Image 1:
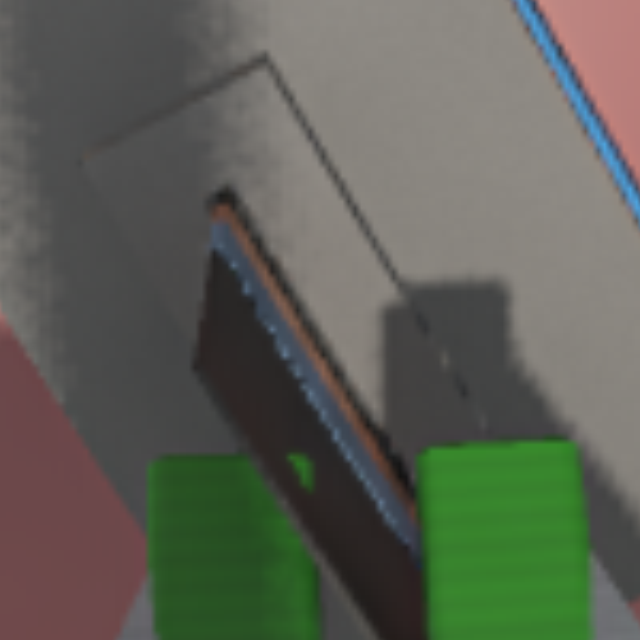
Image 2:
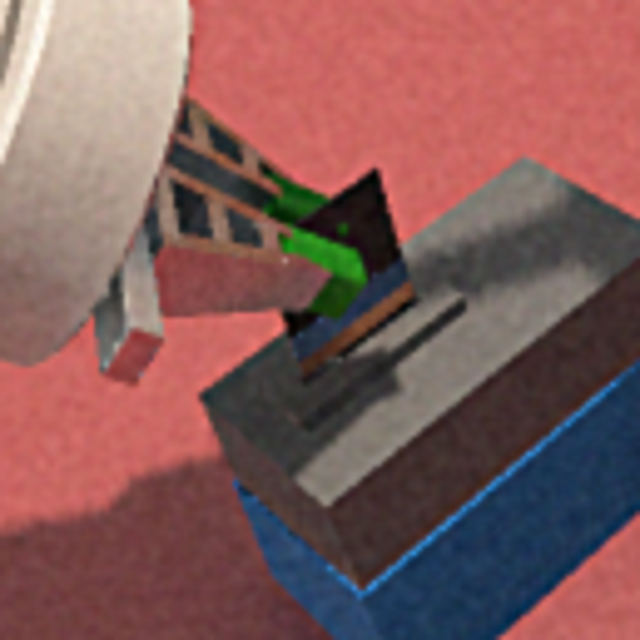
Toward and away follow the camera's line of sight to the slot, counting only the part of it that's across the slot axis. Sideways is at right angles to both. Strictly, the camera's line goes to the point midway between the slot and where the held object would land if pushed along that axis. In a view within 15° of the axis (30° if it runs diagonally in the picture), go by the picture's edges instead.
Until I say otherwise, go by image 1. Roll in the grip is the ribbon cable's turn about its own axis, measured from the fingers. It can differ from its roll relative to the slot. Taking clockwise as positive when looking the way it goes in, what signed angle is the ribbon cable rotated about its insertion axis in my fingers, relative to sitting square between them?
-26°
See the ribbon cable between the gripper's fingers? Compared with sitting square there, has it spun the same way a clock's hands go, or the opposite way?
It has spun the opposite way to a clock's hands, by 26°.
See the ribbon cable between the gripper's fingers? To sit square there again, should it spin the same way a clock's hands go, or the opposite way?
It should spin the same way as a clock's hands, by 26°.
